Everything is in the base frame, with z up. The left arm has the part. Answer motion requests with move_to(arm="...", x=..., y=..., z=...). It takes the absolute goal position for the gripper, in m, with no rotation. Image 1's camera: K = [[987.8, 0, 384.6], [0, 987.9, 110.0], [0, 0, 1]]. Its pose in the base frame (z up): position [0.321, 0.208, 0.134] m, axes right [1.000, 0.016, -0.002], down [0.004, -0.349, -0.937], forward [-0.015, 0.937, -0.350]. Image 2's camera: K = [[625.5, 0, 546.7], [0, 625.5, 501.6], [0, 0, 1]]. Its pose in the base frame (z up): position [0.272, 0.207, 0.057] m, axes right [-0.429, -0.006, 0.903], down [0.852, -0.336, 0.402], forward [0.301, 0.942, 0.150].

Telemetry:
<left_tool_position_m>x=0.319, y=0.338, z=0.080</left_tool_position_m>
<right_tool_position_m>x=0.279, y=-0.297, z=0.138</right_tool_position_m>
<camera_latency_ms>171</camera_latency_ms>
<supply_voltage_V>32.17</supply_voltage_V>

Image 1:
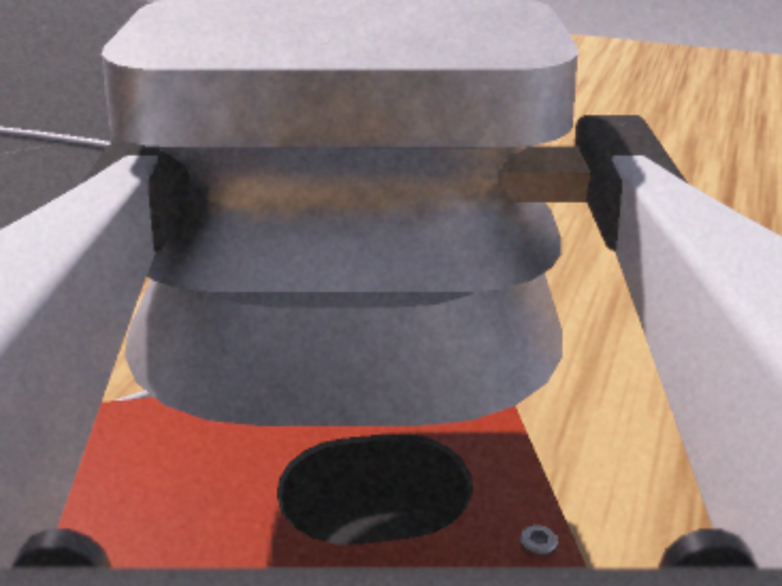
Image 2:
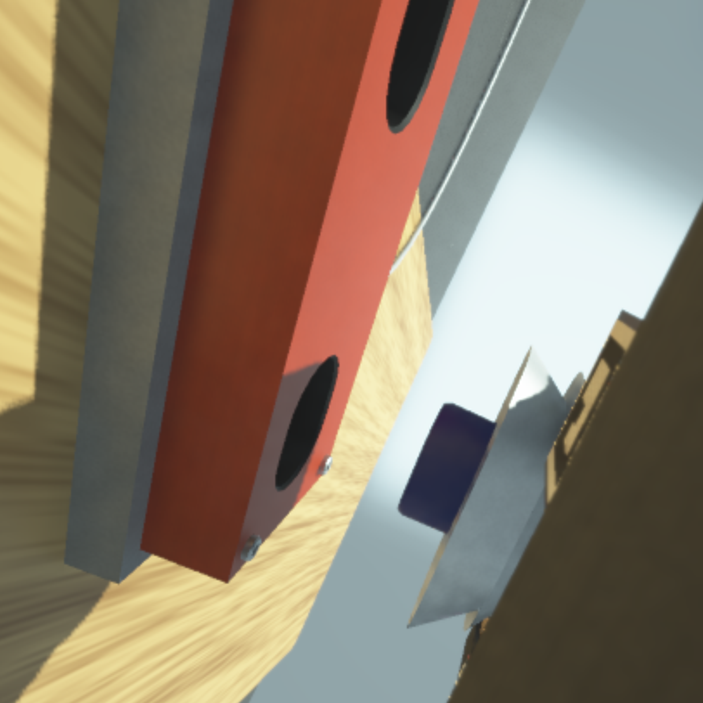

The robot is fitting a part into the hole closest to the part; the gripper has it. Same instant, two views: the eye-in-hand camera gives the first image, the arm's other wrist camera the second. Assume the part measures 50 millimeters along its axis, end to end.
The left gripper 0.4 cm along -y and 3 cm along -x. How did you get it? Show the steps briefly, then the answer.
Now at x=0.319, y=0.338, z=0.080
Move by x=-0.030, y=-0.004, z=0.000
x: 0.319 - 0.030 = 0.289
y: 0.338 - 0.004 = 0.334
z: 0.080 + 0.000 = 0.080
Answer: move_to(arm="left", x=0.289, y=0.334, z=0.080)

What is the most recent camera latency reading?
171 ms
